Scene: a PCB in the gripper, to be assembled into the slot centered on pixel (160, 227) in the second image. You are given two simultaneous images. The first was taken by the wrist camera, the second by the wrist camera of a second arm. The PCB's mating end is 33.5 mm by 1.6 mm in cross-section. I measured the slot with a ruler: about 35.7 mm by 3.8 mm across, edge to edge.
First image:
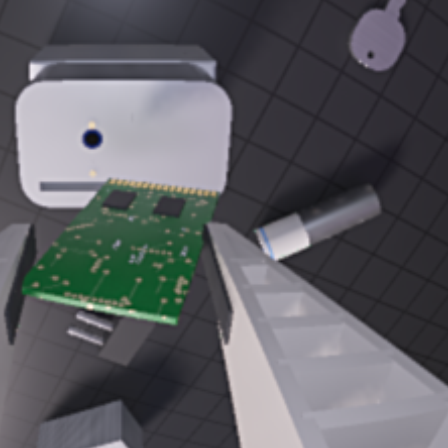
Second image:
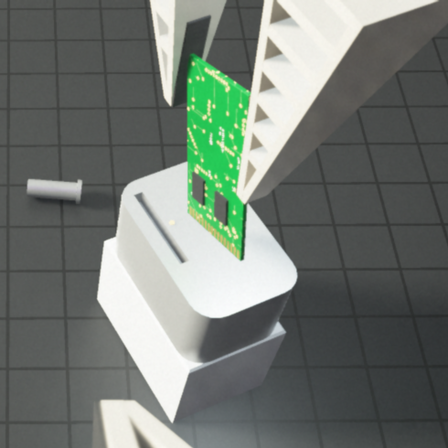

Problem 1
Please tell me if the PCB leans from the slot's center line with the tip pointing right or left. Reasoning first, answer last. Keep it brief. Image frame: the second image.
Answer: Tip at (215,236)
50 mm back along its center line: (218,105)
If it were straight, that would be at (245,132)
The difference has a component of 32.6 px left
At about 3.34 px/mm, that's 32.6 / 3.34 = 9.8 mm
Its back end leans asin(9.8 / 50) = 11° that way, so its tip points right
=> Right
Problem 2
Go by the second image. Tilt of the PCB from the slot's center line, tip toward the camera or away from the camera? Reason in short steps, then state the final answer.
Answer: If it were straight, the PCB would be seen about 39° from end-on
It's seen about 53° from end-on
Its back end leans 53 - 39 = 14° away from the camera, so its tip points toward the camera
=> Toward
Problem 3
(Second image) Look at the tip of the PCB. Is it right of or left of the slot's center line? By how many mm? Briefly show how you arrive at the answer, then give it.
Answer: Tip at (215,236), slot at (160,227)
Gap along the axis ≈ 16.1 mm
Pushed straight in, it lands at (206,263)
Its miss has a component of 53.5 px right
Scale that way ≈ 2.76 px/mm
Offset = 53.5 / 2.76 = 19.4 mm
=> Right, 19.4 mm
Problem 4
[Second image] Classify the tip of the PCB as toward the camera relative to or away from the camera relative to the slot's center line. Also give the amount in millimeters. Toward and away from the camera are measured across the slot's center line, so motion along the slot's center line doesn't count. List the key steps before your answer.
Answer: The second image: tip at (215,236), slot at (160,227)
The first image: tip at (163,186), slot at (93,186)
Let g be the gap along the axis, d the offset away from the second image's camera, and s the offset to the right in the second image
s ≈ 19.4 mm
In the second image it looks 0.4 mm out along the axis: 0.63 g + 0.77 d - 0.03 s = 0.4
In the first image it looks -2.2 mm out along the axis: 0.41 g - 0.51 d - 0.76 s = -2.2
Solving: g = 15.9 mm, d = -11.8 mm
=> Toward, 11.8 mm
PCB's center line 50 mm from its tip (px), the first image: (109,277)
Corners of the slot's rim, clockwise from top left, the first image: (39,181), (147,181), (147,191), (39,191)
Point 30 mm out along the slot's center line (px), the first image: (88,230)
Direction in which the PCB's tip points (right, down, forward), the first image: [0.30, -0.40, 0.87]
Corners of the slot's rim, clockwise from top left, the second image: (133,195), (142,191), (189,260), (180,264)
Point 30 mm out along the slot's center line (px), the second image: (172,172)
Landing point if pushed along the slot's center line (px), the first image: (159,166)
